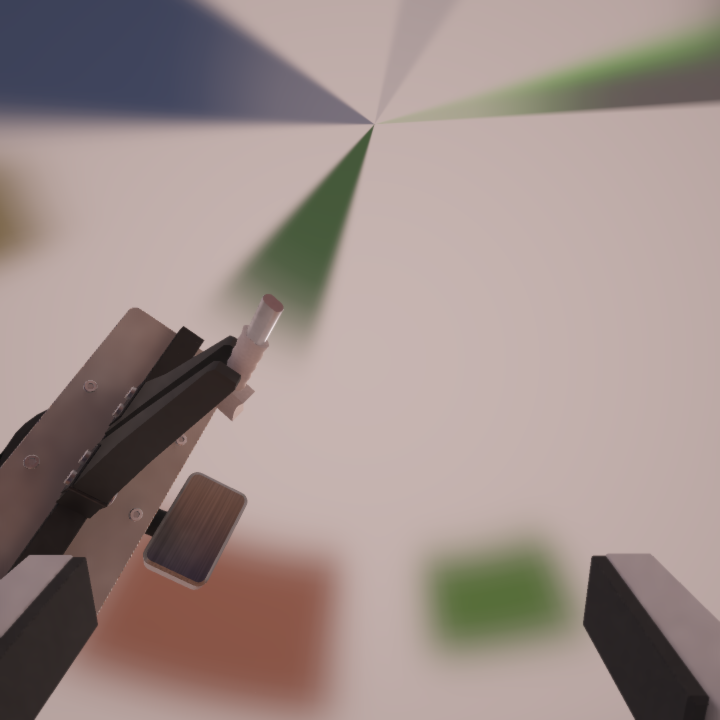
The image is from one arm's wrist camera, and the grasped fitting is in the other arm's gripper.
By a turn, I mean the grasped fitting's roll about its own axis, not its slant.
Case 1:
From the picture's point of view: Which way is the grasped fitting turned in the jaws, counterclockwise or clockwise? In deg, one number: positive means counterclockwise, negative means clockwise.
-16

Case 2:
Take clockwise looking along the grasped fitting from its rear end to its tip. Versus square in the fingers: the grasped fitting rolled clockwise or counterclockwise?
Counterclockwise

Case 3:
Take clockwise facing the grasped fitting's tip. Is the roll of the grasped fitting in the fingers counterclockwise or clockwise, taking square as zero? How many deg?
16° clockwise
